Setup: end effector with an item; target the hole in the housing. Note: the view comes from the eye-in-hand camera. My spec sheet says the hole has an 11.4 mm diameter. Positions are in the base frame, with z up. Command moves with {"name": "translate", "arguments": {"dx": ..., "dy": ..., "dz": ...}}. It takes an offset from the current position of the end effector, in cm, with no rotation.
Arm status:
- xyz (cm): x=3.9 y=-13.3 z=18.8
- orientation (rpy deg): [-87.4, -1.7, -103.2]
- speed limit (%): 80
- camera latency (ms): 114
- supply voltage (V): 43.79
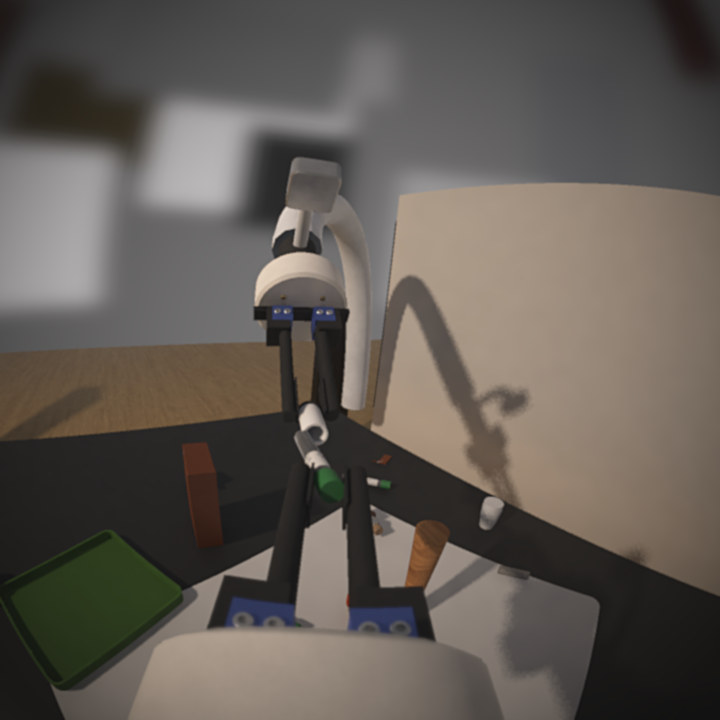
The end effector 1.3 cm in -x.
{"name": "translate", "arguments": {"dx": -1.3, "dy": 0.0, "dz": 0.0}}
